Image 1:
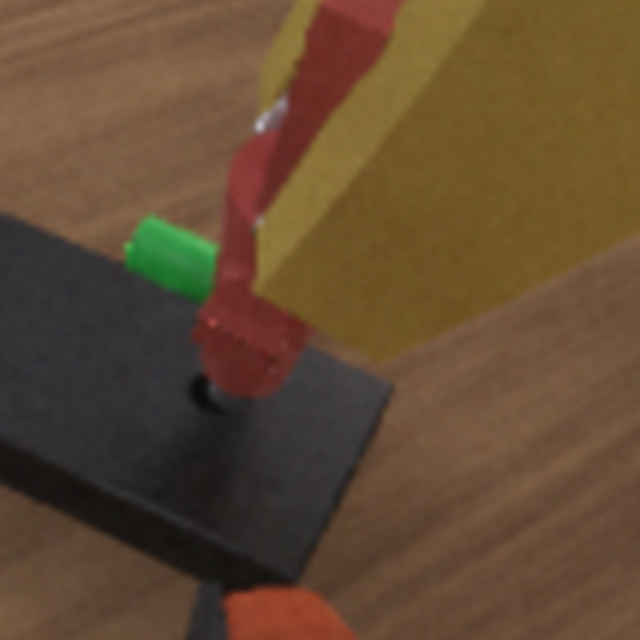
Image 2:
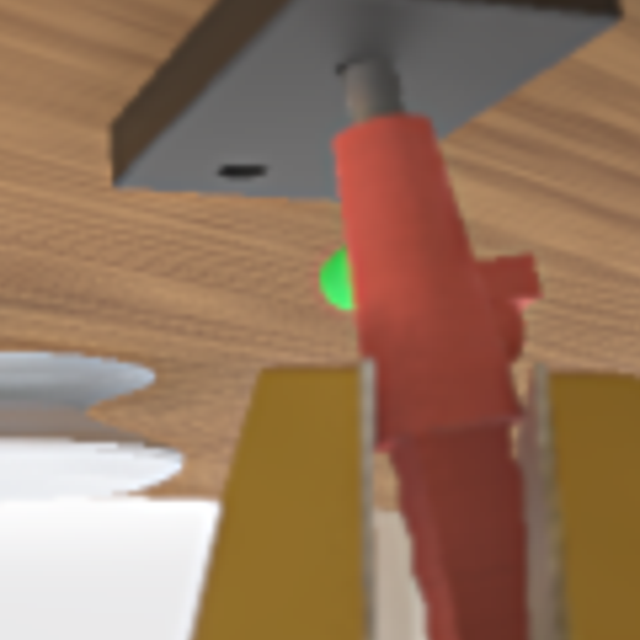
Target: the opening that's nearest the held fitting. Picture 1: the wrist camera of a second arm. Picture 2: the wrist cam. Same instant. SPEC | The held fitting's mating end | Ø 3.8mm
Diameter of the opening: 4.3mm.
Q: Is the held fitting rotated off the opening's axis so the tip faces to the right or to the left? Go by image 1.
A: left

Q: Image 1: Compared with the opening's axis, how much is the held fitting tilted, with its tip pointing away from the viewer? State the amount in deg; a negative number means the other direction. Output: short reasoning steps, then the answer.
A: Tip at (233, 391)
30 mm back along its center line: (322, 140)
If it were straight, that would be at (312, 88)
The difference has a component of 42.8 px toward the viewer
At about 9.52 px/mm, that's 42.8 / 9.52 = 4.5 mm
Its rear end leans asin(4.5 / 30) = 9° that way, so its tip points away from the viewer
Answer: 9

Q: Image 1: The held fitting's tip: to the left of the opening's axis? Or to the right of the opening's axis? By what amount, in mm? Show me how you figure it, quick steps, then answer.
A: Tip at (233, 391), opening at (214, 392)
Gap along the axis ≈ 0.4 mm
Pushed straight in, it lands at (232, 395)
Its miss has a component of 18.2 px to the right
Scale that way ≈ 12.86 px/mm
Offset = 18.2 / 12.86 = 1.4 mm
Answer: 1.4 mm right
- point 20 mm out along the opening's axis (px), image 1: (261, 203)
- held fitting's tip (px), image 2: (368, 68)
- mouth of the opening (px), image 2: (366, 69)
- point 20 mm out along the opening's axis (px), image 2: (380, 358)
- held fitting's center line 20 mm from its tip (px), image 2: (430, 354)
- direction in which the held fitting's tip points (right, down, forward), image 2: [-0.19, -0.95, 0.24]
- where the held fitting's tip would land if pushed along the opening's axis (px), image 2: (368, 62)
